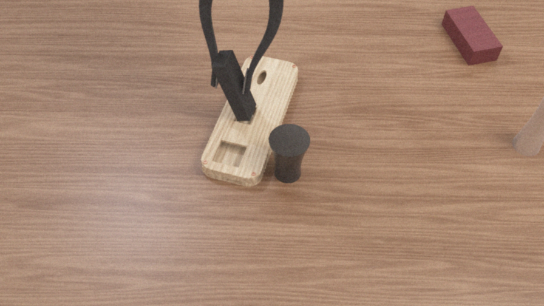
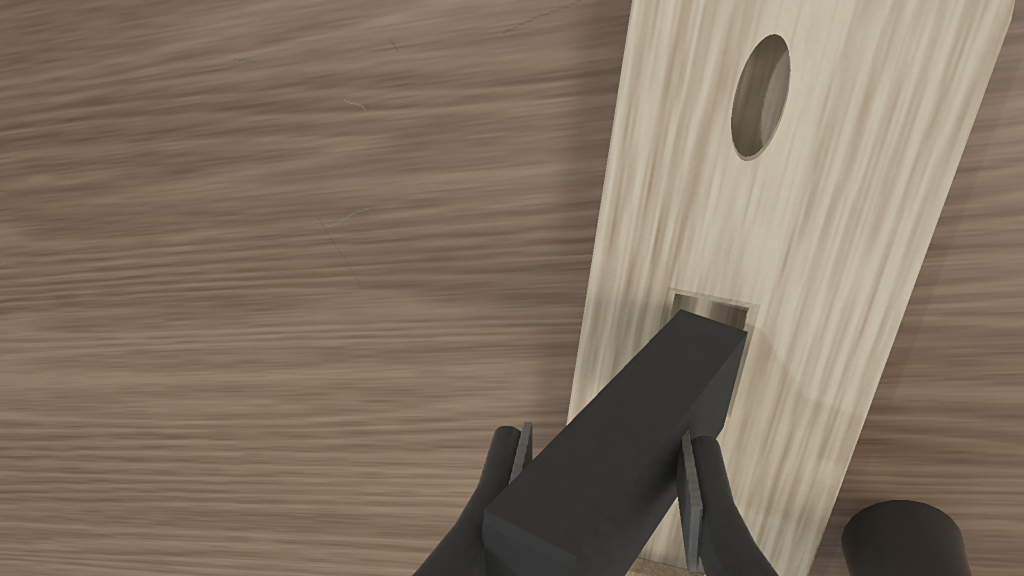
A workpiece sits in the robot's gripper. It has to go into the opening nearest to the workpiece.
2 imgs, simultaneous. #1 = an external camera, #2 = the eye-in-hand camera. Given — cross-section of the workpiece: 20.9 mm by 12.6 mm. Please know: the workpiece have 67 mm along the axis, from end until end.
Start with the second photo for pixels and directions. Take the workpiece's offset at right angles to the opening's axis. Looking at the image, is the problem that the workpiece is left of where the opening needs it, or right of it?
It's right of it.
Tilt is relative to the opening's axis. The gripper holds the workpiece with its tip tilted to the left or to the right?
The tip is tilted to the right.
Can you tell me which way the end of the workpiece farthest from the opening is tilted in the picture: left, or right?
Left
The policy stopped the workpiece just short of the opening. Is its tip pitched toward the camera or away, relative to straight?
Its tip is pitched away from the camera.
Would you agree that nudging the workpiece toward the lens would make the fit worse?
No
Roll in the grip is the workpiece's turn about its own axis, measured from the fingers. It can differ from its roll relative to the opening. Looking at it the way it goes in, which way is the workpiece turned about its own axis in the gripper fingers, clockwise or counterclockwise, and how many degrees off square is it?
7° clockwise
